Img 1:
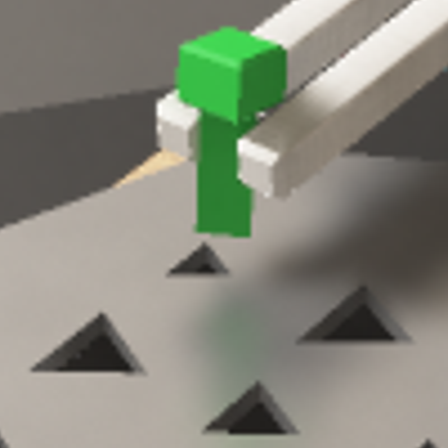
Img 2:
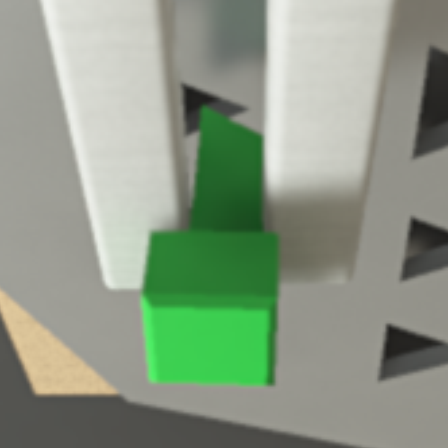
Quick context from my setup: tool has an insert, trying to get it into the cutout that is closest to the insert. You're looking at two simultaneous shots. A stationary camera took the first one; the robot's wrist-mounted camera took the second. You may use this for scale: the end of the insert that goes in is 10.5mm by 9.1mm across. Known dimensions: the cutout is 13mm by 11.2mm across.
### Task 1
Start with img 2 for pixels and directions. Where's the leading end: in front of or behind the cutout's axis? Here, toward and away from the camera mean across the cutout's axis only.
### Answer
in front
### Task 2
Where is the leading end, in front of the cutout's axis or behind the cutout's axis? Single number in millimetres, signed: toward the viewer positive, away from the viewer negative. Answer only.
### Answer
+3
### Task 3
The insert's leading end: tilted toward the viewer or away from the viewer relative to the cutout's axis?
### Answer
away
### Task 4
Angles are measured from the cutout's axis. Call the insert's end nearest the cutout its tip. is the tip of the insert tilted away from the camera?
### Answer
yes
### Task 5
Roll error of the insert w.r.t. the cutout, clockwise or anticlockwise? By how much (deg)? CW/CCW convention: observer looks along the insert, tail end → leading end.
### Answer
2° clockwise
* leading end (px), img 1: (225, 228)
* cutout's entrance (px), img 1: (201, 263)
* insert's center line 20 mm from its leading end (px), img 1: (229, 129)
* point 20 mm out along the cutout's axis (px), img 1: (192, 174)
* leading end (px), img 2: (226, 138)
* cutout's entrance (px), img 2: (196, 109)
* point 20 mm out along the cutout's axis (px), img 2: (188, 225)
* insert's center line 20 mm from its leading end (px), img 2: (218, 242)
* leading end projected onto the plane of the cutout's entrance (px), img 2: (228, 94)
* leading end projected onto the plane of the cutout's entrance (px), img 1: (228, 263)
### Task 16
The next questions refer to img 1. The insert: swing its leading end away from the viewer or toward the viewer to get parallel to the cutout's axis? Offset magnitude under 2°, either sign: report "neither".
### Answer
away
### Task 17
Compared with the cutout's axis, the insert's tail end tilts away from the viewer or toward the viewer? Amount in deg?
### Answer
9° away
